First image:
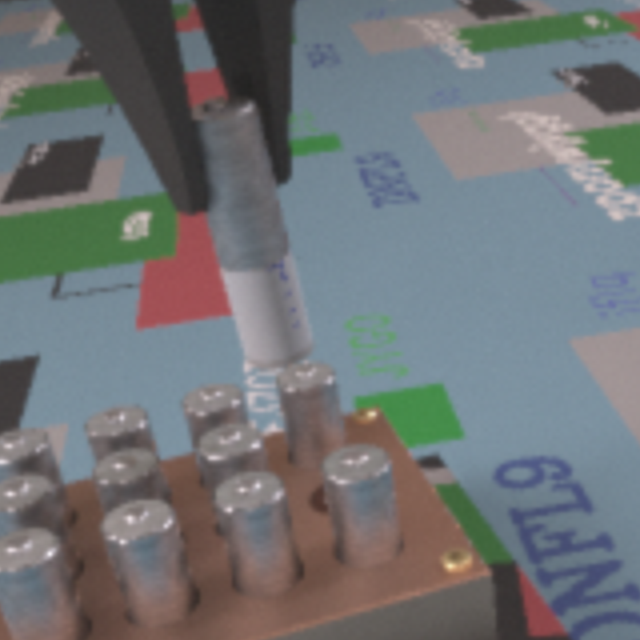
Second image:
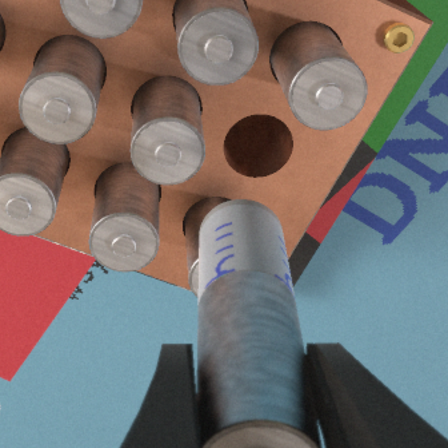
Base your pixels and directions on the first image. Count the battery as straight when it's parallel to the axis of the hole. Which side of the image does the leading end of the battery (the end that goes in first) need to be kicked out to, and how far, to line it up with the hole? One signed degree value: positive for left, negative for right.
3°
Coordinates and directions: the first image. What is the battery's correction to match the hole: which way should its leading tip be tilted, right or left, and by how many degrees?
Left, 3 degrees
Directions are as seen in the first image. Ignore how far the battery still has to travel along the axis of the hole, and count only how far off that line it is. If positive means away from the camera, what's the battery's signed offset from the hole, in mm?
-3.0 mm
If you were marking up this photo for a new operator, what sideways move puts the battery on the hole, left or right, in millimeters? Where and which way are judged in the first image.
Right, 7.6 mm
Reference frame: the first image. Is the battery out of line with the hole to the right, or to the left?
left
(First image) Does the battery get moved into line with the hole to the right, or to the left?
right
